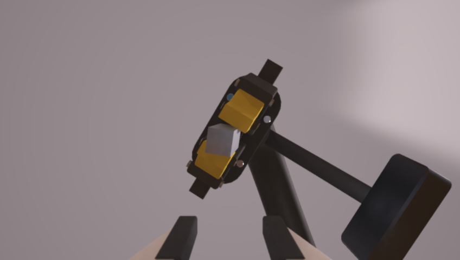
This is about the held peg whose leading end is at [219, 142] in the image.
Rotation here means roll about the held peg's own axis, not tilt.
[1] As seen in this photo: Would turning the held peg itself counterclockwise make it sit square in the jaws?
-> no
